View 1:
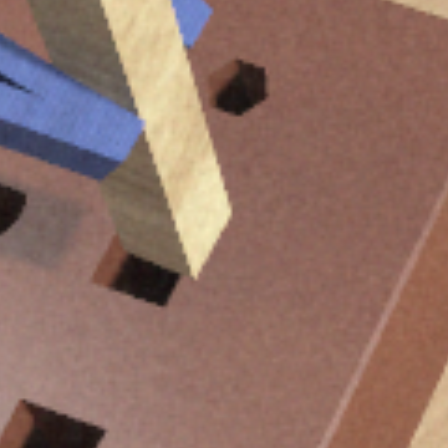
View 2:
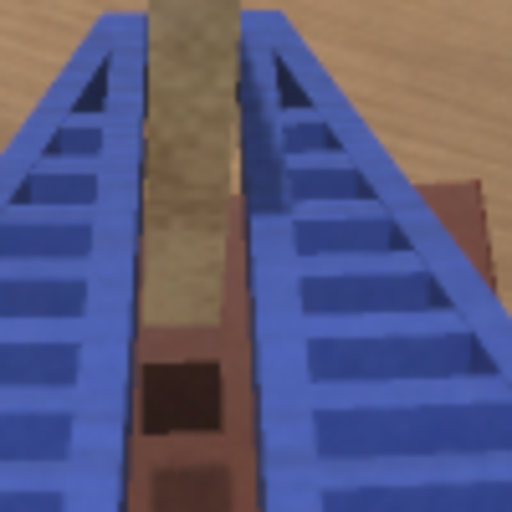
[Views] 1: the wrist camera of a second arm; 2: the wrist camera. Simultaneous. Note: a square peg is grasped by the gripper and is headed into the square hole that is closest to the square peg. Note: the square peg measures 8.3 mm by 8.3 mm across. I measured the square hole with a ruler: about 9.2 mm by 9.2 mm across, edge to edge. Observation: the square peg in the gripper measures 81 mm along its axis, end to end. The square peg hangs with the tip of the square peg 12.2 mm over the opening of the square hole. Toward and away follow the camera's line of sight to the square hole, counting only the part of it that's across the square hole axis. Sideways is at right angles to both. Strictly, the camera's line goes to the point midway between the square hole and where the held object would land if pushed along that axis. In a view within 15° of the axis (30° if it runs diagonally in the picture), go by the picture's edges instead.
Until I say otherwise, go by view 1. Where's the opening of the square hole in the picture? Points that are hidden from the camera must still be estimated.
(146, 258)

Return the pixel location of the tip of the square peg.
(178, 231)

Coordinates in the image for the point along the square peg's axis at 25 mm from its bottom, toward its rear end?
(145, 135)

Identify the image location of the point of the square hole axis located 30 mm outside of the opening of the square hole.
(85, 131)

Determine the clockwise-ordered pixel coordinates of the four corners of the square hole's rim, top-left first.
(127, 210), (202, 236), (164, 308), (89, 281)

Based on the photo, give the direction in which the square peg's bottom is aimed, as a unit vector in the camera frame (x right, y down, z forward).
[-0.06, 0.45, 0.89]

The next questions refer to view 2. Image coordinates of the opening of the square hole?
(181, 397)

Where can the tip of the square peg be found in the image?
(181, 294)

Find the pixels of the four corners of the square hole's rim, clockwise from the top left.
(139, 364), (220, 360), (224, 431), (141, 435)

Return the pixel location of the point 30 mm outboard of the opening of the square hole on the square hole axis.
(180, 264)

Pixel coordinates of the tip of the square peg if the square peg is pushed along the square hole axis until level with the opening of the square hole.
(182, 346)

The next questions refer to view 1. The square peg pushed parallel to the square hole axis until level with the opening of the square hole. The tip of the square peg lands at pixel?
(199, 280)

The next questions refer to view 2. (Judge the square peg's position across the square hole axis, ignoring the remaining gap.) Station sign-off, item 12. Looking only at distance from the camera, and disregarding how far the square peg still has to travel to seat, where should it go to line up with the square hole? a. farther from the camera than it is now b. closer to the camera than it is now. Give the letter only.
b

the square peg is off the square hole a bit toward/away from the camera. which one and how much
away, 6.7 mm

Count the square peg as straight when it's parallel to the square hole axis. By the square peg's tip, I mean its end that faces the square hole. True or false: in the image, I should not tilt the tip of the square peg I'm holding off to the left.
True

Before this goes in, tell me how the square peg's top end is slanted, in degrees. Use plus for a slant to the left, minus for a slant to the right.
-2°

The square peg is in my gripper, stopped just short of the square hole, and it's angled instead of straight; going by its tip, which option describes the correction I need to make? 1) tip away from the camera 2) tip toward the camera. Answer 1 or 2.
1

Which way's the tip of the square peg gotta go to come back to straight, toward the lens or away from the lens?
Away
